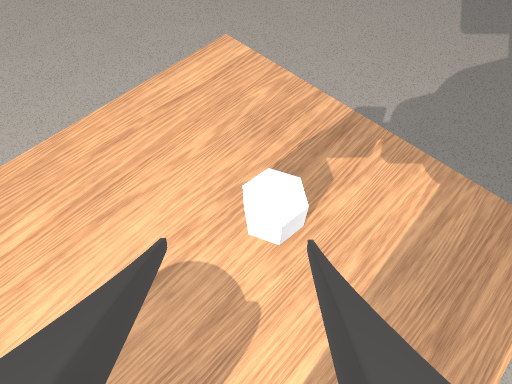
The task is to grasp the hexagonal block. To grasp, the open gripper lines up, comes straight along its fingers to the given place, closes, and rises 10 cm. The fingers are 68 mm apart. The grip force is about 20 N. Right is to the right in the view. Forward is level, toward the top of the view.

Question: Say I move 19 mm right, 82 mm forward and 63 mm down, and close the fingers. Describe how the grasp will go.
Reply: It's held firmly, and lifts cleanly.

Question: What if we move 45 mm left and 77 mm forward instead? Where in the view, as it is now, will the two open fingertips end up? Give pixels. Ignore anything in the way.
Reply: [111, 126] and [222, 127]

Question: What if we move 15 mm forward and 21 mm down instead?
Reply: [179, 233] and [300, 234]
